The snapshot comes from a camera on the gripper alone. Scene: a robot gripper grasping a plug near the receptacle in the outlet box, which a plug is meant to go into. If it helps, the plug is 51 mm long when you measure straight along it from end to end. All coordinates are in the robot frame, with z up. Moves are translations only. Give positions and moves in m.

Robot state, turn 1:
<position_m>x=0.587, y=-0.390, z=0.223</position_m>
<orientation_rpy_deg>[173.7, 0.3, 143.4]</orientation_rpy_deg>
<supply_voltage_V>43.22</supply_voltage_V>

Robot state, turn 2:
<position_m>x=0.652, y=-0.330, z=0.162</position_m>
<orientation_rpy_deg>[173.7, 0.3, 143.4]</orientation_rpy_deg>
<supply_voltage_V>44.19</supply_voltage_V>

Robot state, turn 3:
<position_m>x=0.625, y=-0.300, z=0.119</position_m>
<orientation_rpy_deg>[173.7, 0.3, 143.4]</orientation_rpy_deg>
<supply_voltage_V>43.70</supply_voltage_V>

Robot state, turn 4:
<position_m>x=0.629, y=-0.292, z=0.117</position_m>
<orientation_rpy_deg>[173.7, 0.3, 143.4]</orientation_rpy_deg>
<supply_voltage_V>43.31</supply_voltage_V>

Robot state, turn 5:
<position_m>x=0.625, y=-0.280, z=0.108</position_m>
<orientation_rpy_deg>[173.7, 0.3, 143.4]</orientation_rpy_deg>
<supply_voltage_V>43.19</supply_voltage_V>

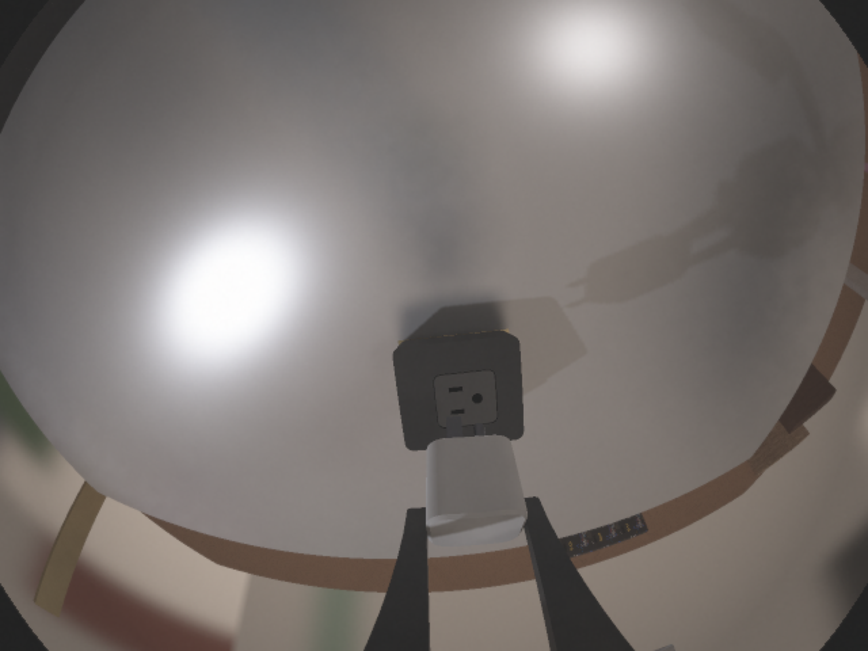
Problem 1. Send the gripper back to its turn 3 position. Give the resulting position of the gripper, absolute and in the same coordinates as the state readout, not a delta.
x=0.625, y=-0.300, z=0.119
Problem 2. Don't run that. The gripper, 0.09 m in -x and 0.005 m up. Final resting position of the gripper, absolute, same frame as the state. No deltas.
x=0.535, y=-0.280, z=0.113
